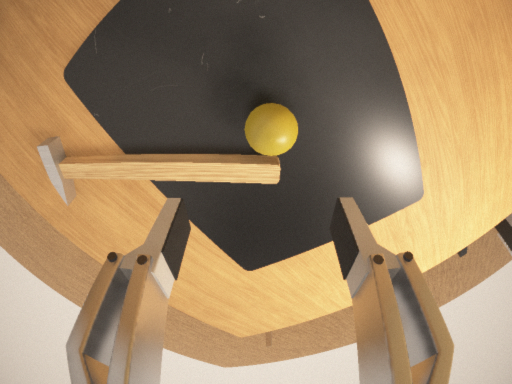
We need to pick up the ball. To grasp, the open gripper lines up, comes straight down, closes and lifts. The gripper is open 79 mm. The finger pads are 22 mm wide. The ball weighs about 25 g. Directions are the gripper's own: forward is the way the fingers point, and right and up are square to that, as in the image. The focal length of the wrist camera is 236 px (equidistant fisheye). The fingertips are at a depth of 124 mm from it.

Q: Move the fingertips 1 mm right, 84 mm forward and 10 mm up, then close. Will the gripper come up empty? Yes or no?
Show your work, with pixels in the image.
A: Open fingertips: (211, 134) and (309, 134)
Their height above the table: 24 mm
Way in: clear.
The fingers overlap it by 18 mm from their tips.
Width at the pads: 41 mm
Once gripped, the pads press on it about 10° from head-on.
Weight: about 25 g
Center of mass: (271, 129), 2 mm horizontally from the middle of where it's gripped
The pads can hold that.
Answer: No
